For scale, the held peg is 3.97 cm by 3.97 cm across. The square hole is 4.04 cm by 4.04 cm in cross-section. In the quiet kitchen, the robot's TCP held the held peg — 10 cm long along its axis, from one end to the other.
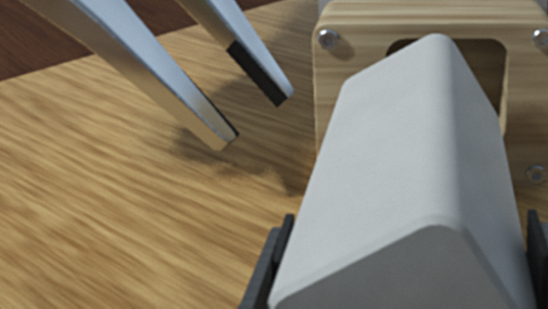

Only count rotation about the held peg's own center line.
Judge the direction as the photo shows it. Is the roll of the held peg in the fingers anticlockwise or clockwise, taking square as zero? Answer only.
Anticlockwise
